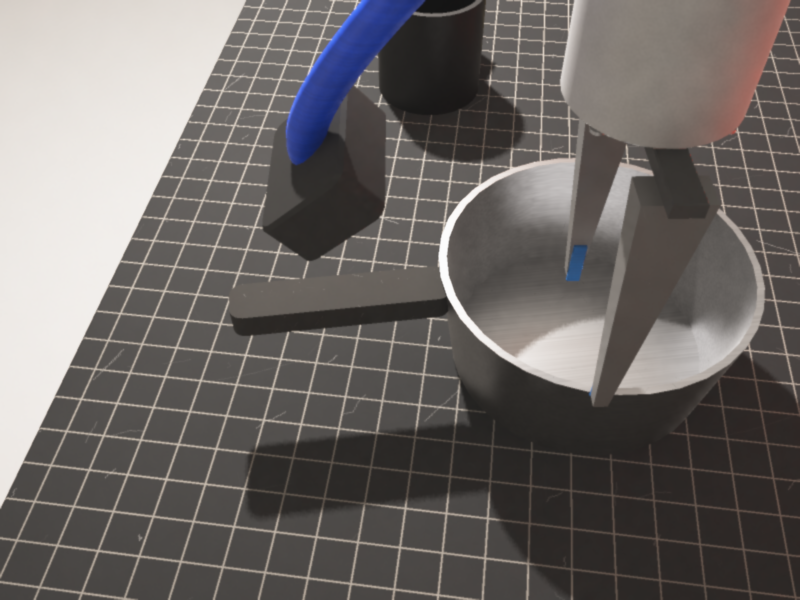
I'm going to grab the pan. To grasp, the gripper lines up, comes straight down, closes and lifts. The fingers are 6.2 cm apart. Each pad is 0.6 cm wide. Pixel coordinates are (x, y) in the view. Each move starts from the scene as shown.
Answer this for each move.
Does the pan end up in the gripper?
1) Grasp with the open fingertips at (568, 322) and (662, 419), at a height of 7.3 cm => No.
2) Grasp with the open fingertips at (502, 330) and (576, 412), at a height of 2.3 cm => No.
